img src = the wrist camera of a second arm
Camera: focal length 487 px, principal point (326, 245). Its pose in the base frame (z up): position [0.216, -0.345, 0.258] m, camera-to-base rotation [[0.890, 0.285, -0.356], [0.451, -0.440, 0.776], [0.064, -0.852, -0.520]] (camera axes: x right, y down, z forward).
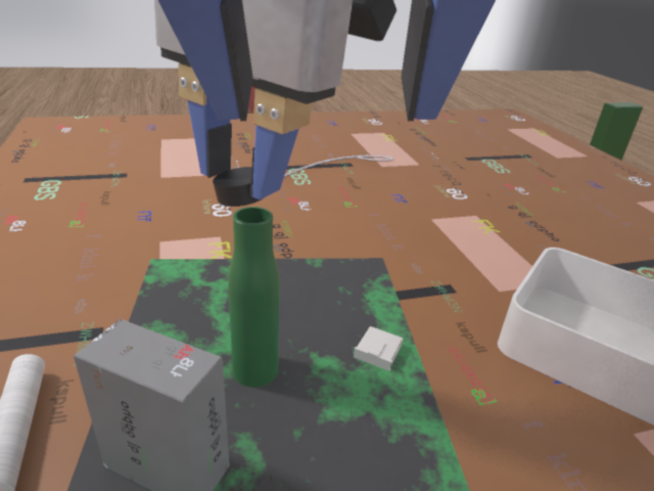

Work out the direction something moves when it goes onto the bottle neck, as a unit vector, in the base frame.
[0.00, 0.00, -1.00]

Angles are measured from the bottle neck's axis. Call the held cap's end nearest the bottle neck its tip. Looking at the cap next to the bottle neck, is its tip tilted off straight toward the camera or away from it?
Its tip is tilted off toward the camera.

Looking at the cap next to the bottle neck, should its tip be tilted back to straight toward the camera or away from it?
Its tip should be tilted back away from the camera.

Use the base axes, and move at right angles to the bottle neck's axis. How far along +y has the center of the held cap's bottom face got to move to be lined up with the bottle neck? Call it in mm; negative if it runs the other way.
+7.1

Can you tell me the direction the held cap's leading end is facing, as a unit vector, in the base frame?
[0.18, 0.05, -0.98]

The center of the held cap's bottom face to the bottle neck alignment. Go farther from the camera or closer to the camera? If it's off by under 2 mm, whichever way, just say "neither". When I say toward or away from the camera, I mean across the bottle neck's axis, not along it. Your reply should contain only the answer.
farther

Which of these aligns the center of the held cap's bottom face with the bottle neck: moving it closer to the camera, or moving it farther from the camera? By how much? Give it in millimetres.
farther, 5.2 mm

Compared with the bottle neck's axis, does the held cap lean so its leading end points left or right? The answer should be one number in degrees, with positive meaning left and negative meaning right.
-10

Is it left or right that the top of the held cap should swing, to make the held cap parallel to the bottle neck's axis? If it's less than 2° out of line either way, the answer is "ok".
right

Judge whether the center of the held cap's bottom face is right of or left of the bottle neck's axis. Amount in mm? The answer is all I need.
left, 5.1 mm
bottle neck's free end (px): (252, 215)
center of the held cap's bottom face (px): (243, 195)
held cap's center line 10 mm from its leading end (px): (239, 178)
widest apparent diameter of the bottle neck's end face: 39 px
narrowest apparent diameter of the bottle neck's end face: 18 px
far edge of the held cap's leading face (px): (243, 186)
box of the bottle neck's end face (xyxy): [233, 206, 272, 224]
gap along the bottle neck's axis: 15.0 mm
